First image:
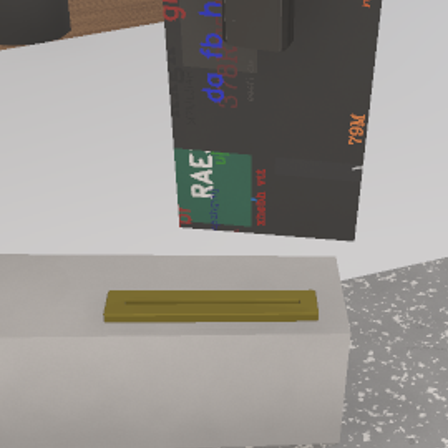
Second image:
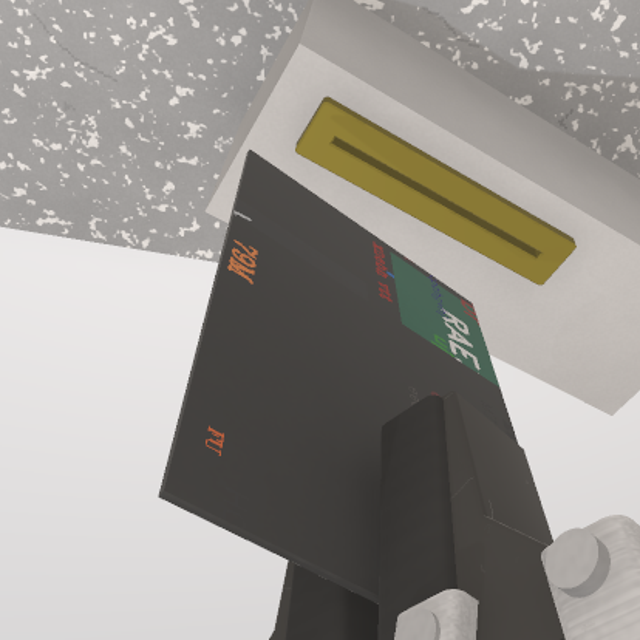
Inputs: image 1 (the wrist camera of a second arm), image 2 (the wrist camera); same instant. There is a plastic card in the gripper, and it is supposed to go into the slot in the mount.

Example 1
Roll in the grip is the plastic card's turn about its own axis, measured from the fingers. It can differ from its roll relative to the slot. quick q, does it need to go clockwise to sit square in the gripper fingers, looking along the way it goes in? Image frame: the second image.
yes
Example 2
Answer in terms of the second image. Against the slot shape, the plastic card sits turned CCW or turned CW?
CW
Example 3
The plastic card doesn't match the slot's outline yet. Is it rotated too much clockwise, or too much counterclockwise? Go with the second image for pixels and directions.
It's rotated too much clockwise.
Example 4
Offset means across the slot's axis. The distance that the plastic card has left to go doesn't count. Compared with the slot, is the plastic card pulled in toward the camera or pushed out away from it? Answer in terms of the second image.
Pulled in
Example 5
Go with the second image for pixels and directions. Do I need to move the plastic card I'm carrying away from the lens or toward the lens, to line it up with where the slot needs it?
I need to move it away from the lens.
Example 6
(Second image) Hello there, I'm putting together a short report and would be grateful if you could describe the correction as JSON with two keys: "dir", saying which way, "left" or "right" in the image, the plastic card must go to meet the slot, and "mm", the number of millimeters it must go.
{"dir": "right", "mm": 15}
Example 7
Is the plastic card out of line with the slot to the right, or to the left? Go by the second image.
left
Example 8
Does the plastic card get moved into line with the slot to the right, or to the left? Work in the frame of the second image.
right
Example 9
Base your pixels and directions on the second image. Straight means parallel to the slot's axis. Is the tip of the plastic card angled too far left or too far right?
Too far left
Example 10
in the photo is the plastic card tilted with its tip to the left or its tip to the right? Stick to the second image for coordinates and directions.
left
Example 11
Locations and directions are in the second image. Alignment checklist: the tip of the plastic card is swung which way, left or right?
left
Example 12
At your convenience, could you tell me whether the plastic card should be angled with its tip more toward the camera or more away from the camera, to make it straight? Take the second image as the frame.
Toward
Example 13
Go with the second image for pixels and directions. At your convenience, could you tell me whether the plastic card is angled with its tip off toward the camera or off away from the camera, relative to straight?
Away
